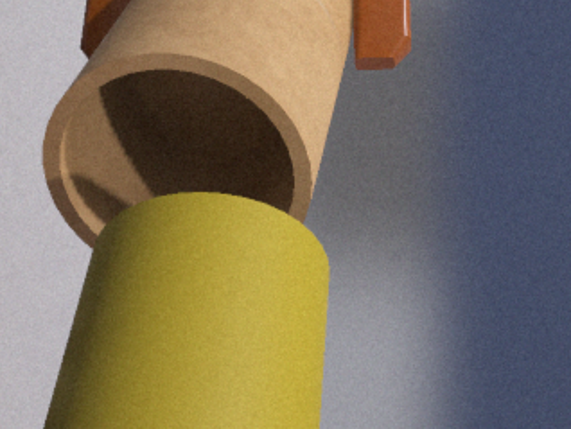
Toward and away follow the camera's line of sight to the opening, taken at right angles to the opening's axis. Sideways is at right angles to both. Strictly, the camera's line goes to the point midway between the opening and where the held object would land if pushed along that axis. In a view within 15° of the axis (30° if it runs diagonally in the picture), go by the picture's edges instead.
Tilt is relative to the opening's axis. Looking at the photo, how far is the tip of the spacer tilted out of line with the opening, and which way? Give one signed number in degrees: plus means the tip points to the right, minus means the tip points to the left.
-9.3°

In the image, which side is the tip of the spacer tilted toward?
Left

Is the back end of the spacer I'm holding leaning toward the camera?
No.

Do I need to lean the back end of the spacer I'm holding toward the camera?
Yes.

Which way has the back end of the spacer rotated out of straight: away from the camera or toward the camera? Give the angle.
Away from the camera, 12.9°

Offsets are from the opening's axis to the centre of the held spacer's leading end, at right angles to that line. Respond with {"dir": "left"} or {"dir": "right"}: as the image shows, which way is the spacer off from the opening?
{"dir": "right"}

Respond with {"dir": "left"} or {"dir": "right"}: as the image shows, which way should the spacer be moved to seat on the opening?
{"dir": "left"}

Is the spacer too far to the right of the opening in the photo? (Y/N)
Y

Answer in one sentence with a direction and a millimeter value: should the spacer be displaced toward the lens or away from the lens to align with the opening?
It should be displaced 4.0 mm toward the lens.

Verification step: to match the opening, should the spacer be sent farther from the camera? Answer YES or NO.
NO
